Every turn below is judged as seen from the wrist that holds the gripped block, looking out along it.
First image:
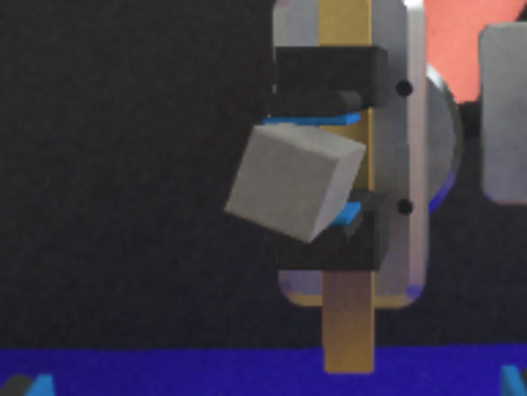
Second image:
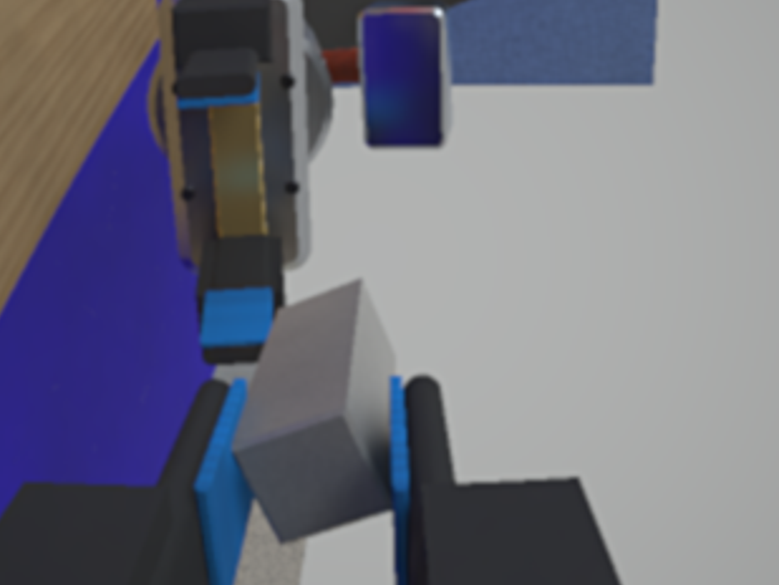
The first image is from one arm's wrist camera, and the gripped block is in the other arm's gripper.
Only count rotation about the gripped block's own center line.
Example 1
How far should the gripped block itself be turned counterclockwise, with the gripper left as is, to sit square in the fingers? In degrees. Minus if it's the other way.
-20

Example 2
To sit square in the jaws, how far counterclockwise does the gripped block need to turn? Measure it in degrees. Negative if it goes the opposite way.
-20
